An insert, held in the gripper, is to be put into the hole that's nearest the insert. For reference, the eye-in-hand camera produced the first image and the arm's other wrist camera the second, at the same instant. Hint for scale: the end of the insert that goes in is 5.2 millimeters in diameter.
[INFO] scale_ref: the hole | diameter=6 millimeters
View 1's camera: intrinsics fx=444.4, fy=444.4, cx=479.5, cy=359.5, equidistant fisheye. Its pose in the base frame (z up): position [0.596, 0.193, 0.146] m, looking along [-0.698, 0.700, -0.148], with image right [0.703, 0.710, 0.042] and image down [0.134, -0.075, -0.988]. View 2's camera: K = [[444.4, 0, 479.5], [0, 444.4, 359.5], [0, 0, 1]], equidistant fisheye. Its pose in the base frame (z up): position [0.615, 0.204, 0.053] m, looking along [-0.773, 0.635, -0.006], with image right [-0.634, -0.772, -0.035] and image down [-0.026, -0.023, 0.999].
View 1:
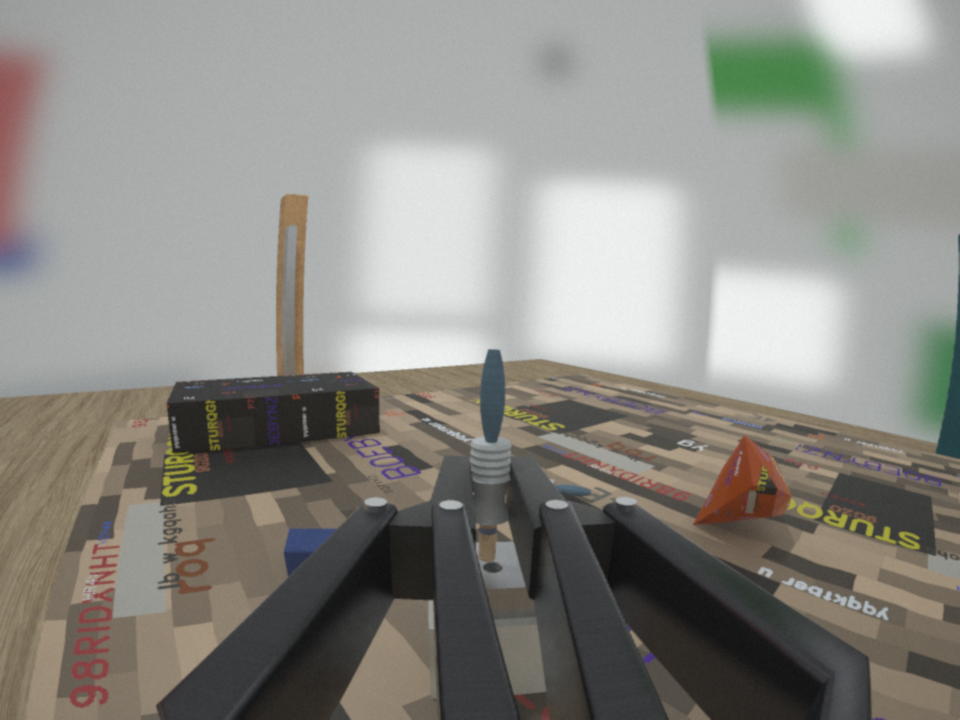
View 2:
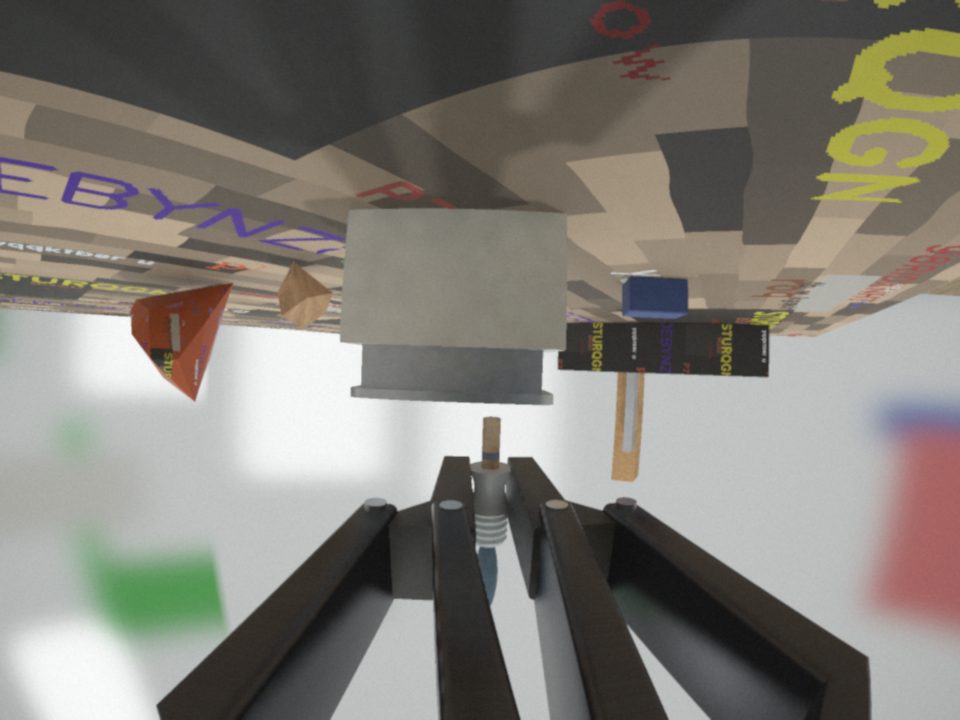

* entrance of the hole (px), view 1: (492, 567)
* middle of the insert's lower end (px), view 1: (486, 558)
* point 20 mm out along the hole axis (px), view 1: (496, 512)
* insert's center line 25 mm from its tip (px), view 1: (489, 483)
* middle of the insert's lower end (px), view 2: (491, 417)
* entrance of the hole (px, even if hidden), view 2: (484, 400)
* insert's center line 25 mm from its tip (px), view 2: (489, 501)
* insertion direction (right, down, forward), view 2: [0.03, -1.00, 0.01]
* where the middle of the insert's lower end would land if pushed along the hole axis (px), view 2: (492, 400)
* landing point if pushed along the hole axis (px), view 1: (486, 570)
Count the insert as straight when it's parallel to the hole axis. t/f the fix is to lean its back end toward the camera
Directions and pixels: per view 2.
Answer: true
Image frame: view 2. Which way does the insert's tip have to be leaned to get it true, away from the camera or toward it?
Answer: Away
